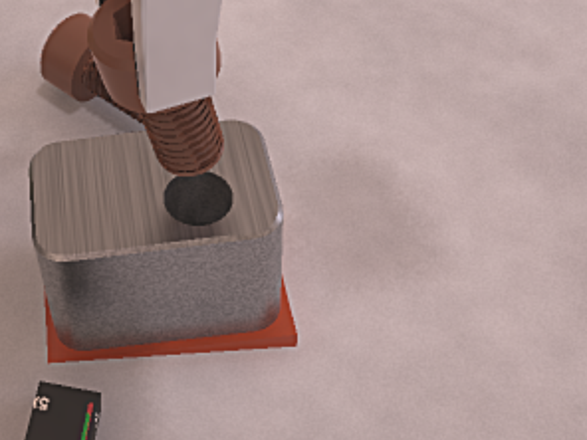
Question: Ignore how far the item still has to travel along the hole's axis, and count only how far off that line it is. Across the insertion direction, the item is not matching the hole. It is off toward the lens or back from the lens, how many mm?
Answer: Back from the lens, 4.2 mm.

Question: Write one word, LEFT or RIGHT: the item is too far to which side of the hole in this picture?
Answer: LEFT

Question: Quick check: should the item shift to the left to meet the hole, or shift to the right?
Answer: It should shift to the right.

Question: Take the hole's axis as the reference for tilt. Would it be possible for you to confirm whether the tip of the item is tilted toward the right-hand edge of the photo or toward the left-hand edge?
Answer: It is tilted toward the right-hand edge.

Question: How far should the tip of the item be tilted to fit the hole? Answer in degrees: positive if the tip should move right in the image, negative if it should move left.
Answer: -9°
